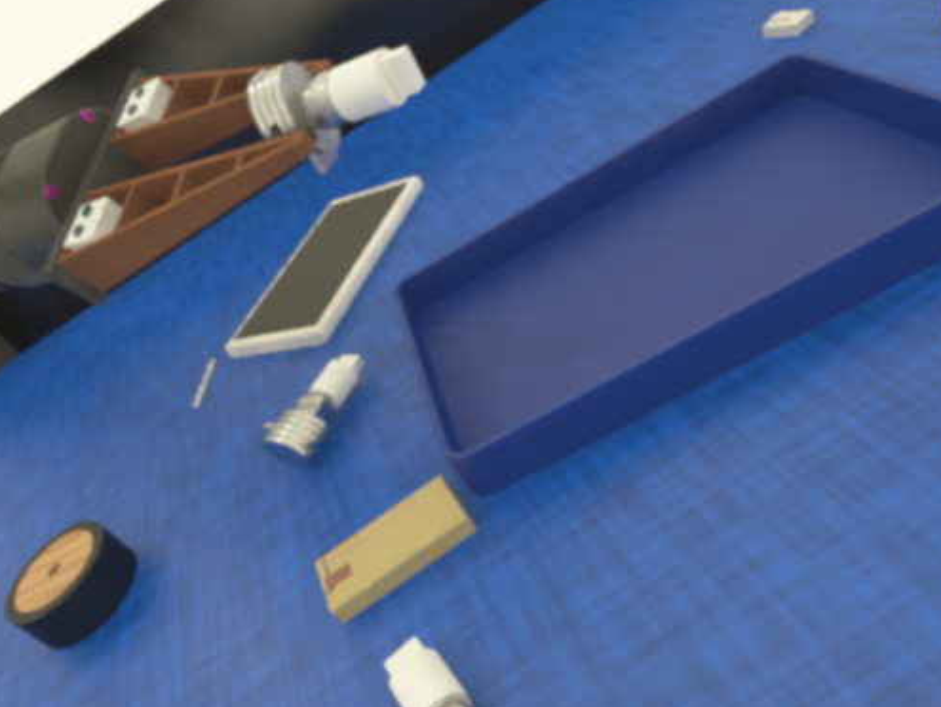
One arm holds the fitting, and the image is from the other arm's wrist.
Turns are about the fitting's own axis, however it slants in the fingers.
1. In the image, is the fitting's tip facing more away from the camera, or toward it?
Toward

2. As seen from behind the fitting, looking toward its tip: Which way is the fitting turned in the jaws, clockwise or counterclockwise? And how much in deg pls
Counterclockwise, 19 degrees

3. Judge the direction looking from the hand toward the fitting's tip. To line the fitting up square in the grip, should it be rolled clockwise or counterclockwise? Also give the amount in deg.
Clockwise, 19 degrees

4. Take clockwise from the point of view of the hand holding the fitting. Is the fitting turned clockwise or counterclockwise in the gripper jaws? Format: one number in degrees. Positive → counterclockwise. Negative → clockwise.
19

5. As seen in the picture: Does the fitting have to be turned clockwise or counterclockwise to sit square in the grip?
Counterclockwise
